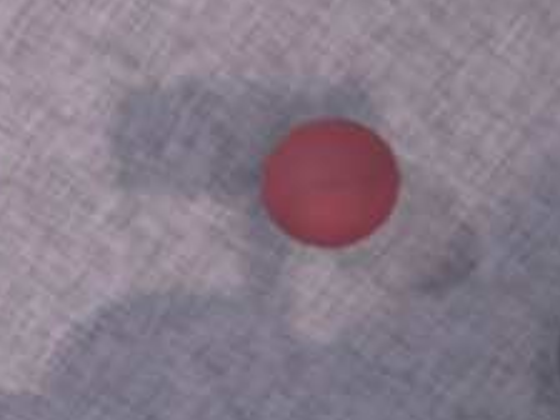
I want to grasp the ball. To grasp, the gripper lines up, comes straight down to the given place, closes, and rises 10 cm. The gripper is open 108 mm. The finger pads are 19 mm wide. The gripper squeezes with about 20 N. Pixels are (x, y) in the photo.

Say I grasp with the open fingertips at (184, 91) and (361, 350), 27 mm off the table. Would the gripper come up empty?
Yes.
